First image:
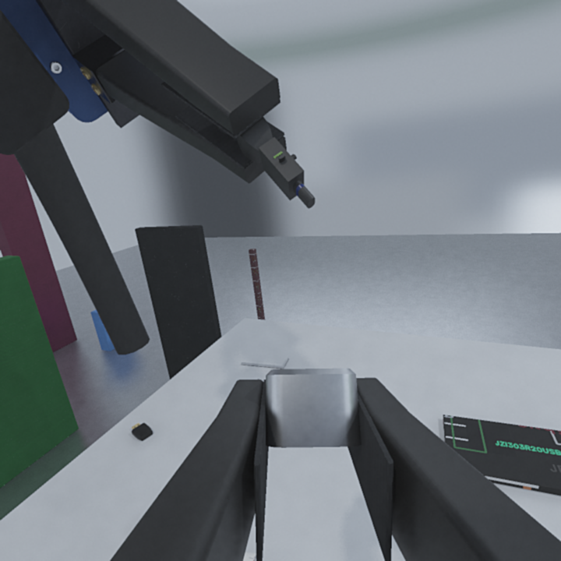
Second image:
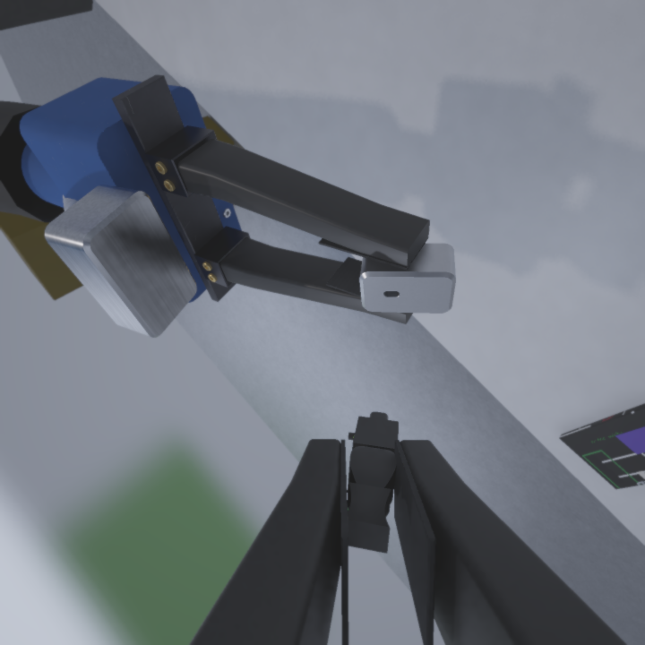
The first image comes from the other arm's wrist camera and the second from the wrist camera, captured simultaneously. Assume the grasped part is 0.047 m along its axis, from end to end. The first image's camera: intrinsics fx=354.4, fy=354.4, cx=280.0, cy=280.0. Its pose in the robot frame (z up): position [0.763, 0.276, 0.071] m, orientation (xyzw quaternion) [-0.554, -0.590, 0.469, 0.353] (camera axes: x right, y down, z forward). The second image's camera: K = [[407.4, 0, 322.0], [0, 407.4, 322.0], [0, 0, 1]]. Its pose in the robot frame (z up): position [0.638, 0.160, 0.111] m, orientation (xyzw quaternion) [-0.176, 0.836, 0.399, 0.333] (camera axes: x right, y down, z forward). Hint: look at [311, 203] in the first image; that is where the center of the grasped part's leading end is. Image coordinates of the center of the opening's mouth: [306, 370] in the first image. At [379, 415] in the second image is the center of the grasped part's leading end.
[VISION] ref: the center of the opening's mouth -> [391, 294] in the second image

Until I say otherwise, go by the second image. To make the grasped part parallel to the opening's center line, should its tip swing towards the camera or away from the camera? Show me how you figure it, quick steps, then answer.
If it were straight, the grasped part would be seen about 63° from end-on
It's seen about 27° from end-on
Its rear end leans 63 - 27 = 36° towards the camera, so its tip points away from the camera
=> Towards

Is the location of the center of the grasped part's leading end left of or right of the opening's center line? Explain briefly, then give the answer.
Tip at [379, 415], opening at [391, 294]
Gap along the axis ≈ 46.2 mm
Pushed straight in, it lands at [388, 300]
Its miss has a component of 3.3 px left
Scale that way ≈ 2.82 px/mm
Offset = 3.3 / 2.82 = 1.2 mm
=> Left

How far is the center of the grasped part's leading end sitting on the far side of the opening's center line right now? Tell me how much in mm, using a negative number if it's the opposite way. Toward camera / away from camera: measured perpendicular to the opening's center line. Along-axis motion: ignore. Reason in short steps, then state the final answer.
The second image: tip at [379, 415], opening at [391, 294]
The first image: tip at [311, 203], opening at [306, 370]
Let g be the gap along the axis, d the offset away from the second image's camera, and s the offset to the right in the second image
s ≈ -1.2 mm
In the second image it looks 35.6 mm out along the axis: 0.72 g + 0.69 d = 35.6
In the first image it looks 3.2 mm across the axis (right is positive): 1.0 d = 3.2
Solving: g = 46.4 mm, d = 3.2 mm
=> +3.2

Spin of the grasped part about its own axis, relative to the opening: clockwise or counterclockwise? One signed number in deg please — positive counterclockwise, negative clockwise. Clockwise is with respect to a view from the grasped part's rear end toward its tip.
-4

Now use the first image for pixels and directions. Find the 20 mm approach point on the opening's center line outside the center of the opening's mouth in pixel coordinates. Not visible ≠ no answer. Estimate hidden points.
[303, 293]

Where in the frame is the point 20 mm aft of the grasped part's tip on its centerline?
[270, 156]

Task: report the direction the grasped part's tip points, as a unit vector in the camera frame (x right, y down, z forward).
[0.60, 0.76, -0.25]

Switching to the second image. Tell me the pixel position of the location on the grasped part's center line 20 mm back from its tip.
[374, 453]

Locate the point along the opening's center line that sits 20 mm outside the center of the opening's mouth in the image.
[388, 338]

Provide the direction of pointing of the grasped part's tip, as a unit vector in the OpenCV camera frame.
[0.19, -0.25, 0.95]

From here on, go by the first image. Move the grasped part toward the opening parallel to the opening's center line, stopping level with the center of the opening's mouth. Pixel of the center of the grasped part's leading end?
[318, 370]
